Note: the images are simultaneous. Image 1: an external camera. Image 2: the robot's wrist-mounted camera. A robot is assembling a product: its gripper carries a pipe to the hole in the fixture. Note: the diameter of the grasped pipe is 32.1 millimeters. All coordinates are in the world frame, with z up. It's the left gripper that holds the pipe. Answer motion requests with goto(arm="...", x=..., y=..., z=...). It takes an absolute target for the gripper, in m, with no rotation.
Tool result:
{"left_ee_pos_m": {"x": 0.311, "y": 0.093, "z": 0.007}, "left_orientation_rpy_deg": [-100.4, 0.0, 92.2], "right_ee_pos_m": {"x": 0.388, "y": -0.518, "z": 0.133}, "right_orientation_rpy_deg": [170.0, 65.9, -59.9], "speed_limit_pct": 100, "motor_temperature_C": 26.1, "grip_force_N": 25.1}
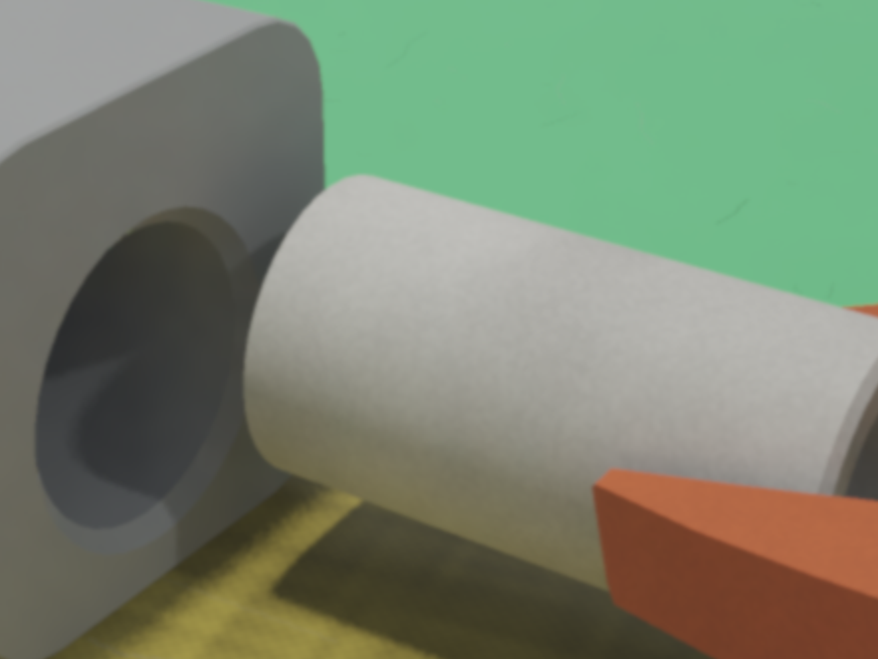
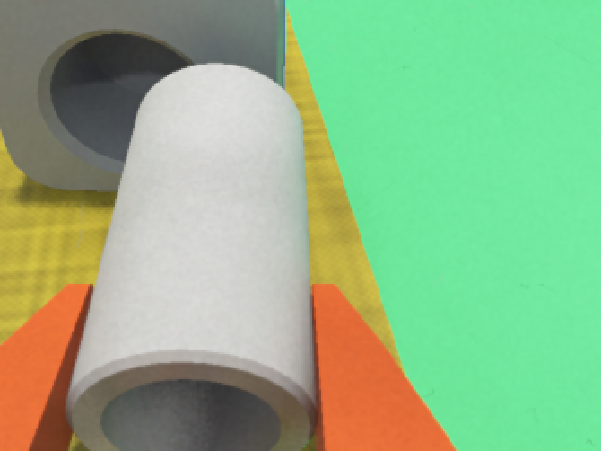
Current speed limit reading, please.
100%
